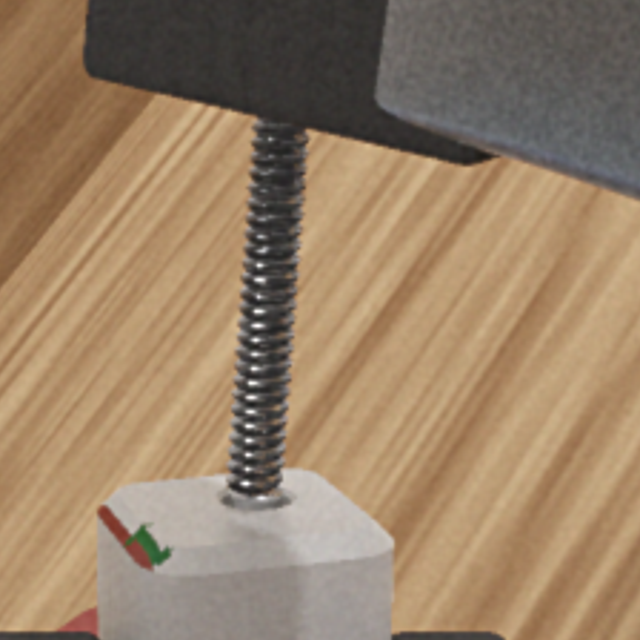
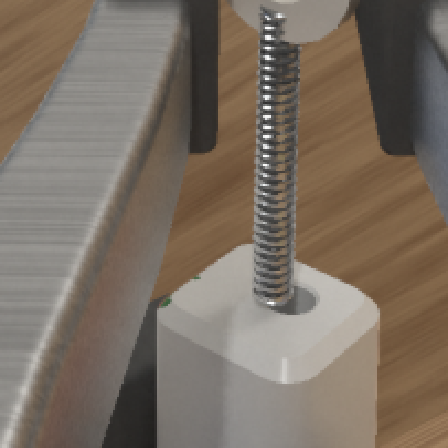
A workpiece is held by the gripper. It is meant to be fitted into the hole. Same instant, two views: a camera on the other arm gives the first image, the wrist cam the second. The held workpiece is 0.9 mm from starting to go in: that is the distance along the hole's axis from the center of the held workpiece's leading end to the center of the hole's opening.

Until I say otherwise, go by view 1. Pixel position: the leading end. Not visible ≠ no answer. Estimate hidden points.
(253, 494)
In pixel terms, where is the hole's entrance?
(255, 497)
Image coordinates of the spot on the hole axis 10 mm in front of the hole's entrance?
(257, 355)
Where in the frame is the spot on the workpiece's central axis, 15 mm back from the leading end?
(269, 279)
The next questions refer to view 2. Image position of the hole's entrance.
(290, 297)
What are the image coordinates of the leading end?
(272, 294)
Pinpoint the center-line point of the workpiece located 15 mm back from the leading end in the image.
(276, 153)
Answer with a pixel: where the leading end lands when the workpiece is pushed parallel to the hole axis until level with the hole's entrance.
(272, 302)
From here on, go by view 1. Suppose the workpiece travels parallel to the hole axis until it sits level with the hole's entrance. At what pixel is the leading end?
(253, 506)
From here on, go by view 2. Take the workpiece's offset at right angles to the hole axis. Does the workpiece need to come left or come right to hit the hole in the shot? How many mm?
Right, 1.7 mm
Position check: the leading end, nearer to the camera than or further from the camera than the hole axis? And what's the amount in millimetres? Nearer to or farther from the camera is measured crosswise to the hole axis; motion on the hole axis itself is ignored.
Nearer, 1.0 mm
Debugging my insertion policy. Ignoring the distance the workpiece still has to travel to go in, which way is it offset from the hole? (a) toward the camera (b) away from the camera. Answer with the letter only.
a
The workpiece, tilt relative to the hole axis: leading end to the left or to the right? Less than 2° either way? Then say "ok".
ok
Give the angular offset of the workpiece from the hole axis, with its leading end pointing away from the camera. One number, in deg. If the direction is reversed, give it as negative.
+4
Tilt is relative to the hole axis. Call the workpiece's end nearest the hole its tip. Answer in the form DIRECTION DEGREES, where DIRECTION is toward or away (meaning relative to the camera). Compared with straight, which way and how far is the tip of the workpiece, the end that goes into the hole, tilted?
away 4
